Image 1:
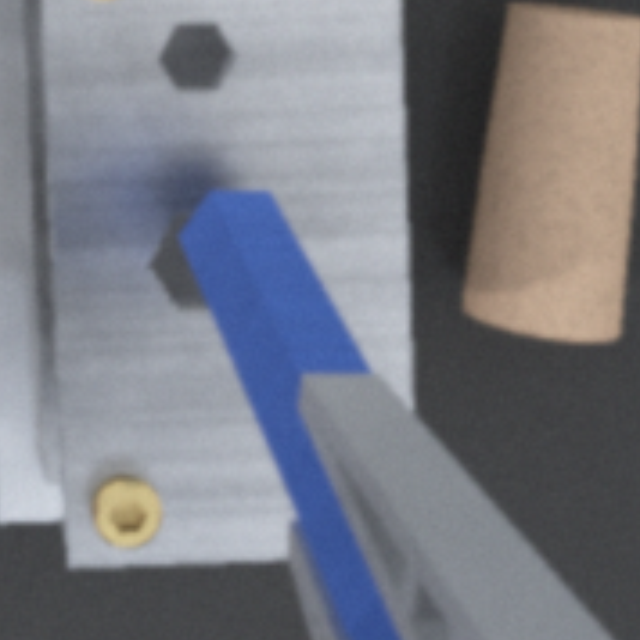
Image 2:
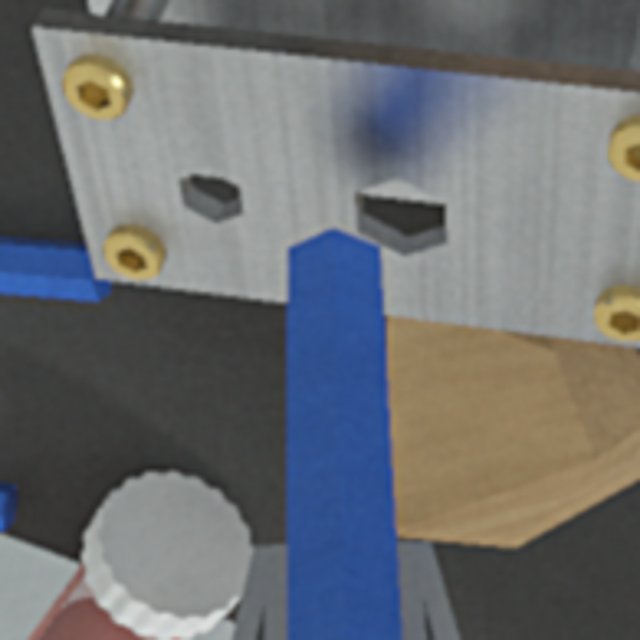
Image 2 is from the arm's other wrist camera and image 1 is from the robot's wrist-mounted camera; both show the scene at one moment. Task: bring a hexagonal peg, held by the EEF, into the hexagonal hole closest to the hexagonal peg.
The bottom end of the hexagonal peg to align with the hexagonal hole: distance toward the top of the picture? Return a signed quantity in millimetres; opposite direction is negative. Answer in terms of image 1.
-4.6
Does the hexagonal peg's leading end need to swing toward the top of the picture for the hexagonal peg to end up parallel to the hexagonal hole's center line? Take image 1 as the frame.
No
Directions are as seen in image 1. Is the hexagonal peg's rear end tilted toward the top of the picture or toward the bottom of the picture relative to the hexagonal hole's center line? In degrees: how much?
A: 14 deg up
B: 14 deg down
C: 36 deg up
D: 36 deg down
B
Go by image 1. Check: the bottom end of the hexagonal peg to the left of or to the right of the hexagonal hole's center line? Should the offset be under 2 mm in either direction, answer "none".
none
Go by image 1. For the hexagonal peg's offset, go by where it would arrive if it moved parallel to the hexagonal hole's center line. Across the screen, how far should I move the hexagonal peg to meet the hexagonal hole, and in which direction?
0.9 mm to the left
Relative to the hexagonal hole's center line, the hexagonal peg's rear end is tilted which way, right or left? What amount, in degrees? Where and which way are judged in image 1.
1 deg right
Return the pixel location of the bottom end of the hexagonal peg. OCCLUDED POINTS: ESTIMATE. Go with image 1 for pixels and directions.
[236, 235]
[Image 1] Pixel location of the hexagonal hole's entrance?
[205, 263]
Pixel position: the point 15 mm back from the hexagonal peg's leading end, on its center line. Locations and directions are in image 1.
[280, 325]
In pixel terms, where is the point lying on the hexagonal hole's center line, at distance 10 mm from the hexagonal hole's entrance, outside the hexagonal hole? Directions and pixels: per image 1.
[228, 292]
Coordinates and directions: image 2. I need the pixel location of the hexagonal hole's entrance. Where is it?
[400, 219]
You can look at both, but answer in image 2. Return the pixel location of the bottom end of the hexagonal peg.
[334, 266]
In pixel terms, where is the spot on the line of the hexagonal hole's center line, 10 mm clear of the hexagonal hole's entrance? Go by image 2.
[379, 291]
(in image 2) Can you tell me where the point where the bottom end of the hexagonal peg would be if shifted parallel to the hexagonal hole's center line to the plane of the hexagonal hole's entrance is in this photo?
[354, 205]
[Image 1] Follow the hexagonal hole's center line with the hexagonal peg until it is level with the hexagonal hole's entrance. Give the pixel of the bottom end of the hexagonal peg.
[216, 214]
